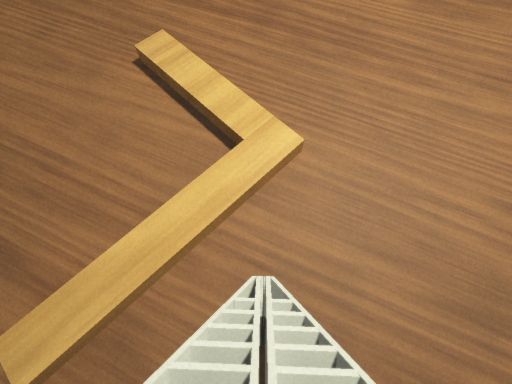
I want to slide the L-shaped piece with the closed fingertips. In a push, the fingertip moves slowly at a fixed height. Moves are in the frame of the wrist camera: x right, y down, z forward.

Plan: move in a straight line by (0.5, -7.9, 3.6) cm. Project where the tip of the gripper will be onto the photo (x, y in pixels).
(269, 130)

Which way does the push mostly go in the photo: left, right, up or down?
up

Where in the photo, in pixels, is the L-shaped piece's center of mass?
(186, 163)

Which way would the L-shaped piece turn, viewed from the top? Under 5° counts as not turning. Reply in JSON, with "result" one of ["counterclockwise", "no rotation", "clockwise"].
{"result": "counterclockwise"}
